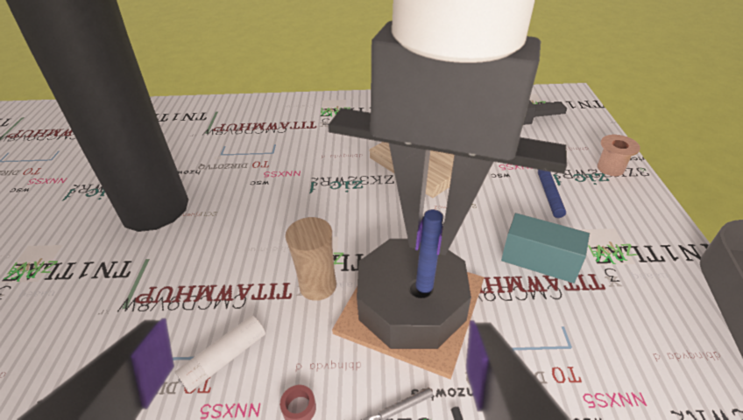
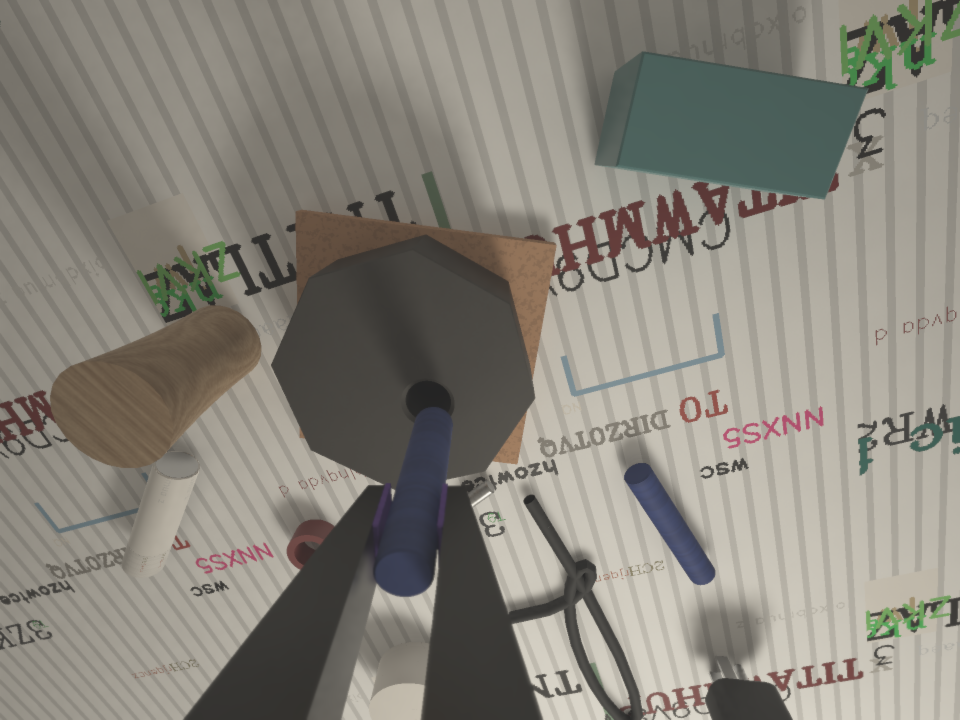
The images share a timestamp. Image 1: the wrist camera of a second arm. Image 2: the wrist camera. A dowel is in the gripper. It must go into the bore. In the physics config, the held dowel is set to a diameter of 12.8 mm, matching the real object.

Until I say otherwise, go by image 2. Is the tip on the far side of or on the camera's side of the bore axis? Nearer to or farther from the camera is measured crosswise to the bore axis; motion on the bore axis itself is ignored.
Far side
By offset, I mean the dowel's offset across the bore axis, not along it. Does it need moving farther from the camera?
No.
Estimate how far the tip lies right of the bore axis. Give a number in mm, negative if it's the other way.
3.8
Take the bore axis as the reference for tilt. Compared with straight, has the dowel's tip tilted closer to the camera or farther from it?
Farther from the camera.
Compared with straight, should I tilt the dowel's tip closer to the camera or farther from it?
Closer to the camera.
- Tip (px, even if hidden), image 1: [424, 285]
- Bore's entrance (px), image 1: [420, 288]
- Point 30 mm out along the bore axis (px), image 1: [422, 262]
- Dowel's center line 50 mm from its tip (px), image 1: [430, 236]
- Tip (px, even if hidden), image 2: [434, 423]
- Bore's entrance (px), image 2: [427, 403]
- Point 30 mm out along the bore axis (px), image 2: [414, 450]
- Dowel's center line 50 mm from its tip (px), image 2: [415, 517]
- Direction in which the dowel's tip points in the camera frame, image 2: [0.00, -0.33, 0.94]
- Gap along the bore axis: 8.1 mm
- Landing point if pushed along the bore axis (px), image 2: [436, 412]
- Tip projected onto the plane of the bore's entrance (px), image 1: [423, 292]
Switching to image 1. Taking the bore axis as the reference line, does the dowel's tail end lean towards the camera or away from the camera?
Away
